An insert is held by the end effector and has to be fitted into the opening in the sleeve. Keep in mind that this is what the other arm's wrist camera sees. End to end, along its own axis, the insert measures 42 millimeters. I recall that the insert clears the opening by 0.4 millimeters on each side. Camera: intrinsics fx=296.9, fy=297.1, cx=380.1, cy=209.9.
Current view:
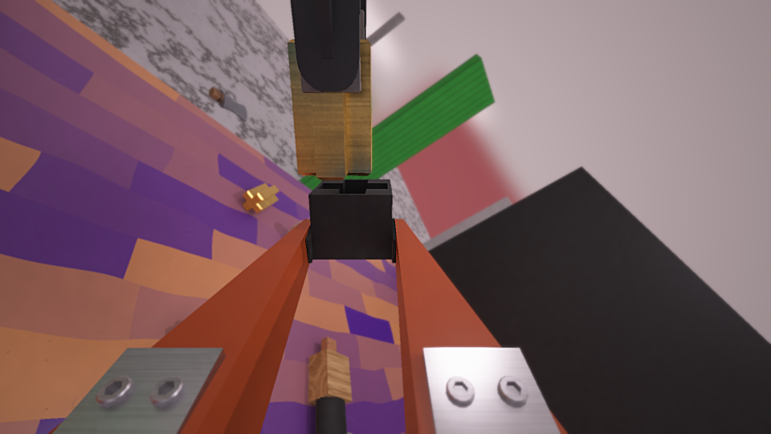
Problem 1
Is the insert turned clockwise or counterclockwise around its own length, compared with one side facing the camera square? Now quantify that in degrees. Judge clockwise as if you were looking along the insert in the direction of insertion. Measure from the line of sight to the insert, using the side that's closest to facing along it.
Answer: clockwise, 8°
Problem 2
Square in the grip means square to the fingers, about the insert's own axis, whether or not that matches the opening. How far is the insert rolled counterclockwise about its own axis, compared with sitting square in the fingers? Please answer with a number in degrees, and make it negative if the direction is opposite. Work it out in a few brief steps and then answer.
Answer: Across its tip, its midline runs from x=304, y=173 to x=368, y=174
Square in the fingers, that would run from x=304, y=173 to x=368, y=174
So it's rolled about 0°
Answer: 0
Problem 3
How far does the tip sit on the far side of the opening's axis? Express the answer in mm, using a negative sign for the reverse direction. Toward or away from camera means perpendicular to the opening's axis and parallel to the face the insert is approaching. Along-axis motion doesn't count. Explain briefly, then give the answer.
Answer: Tip at x=336, y=173, opening at x=354, y=186
Gap along the axis ≈ 5.9 mm
Pushed straight in, it lands at x=337, y=190
Its miss has a component of 3.8 px closer to the camera
Scale that way ≈ 0.58 px/mm
Offset = 3.8 / 0.58 = 6.6 mm
Answer: -6.6
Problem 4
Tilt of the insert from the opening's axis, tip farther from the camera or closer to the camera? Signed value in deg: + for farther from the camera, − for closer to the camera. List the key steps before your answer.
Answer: If it were straight, the insert would be seen about 80° from end-on
It's seen about 80° from end-on
Its rear end leans 80 - 80 = 0°
Answer: 0
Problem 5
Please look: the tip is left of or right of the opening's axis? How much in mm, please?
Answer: left, 6.3 mm
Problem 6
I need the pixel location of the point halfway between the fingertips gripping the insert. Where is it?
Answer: x=338, y=96
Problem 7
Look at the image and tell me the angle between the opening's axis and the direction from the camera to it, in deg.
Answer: 78°
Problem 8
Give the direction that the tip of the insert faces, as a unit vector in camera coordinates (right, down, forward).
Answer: [0.00, 0.95, 0.30]
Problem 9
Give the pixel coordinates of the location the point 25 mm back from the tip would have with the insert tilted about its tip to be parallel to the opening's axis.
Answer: x=333, y=98
